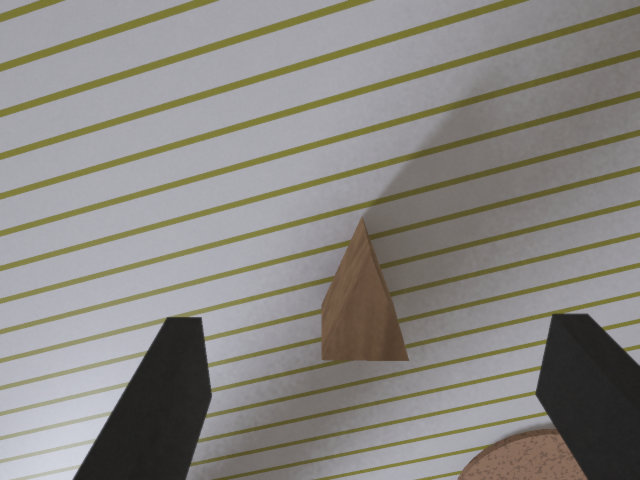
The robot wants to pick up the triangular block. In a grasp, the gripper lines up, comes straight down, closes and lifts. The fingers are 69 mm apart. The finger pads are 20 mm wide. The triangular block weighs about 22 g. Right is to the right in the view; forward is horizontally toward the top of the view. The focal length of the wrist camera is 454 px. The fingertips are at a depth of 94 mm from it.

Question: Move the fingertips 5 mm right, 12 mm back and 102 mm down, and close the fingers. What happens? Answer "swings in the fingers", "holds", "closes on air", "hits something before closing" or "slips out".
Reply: holds
